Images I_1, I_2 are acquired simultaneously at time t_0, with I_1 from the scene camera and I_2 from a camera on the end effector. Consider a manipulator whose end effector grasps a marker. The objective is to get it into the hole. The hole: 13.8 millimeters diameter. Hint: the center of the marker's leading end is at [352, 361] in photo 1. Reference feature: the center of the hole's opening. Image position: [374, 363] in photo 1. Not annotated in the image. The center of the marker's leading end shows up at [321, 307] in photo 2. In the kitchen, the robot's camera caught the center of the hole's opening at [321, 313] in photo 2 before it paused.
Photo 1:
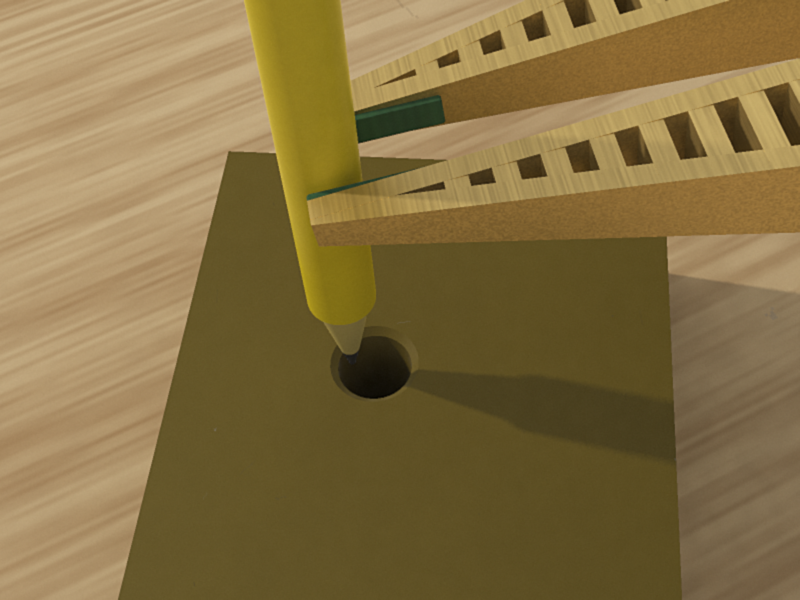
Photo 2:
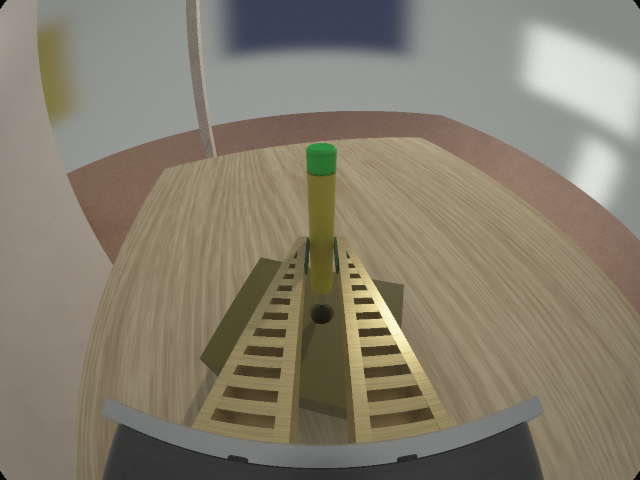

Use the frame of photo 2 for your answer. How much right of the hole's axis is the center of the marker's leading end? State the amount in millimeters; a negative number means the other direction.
0

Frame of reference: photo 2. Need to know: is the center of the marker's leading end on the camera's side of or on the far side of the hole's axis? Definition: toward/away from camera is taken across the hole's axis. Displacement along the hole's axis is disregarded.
Far side

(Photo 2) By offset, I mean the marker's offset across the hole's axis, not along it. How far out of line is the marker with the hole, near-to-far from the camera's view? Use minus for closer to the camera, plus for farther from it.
+4 mm

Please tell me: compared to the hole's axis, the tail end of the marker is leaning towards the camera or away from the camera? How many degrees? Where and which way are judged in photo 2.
0°

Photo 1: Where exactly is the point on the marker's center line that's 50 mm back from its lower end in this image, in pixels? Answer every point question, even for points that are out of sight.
[323, 184]

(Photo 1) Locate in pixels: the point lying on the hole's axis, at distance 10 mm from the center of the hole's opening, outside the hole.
[370, 333]

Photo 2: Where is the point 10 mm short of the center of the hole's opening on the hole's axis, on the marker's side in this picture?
[321, 304]

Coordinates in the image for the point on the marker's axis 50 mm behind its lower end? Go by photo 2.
[321, 248]

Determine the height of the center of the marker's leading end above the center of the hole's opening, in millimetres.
1 mm

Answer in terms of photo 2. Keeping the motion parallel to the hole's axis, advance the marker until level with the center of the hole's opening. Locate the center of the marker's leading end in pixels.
[321, 308]

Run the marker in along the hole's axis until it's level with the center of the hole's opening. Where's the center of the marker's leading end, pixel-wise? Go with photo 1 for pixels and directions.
[353, 365]
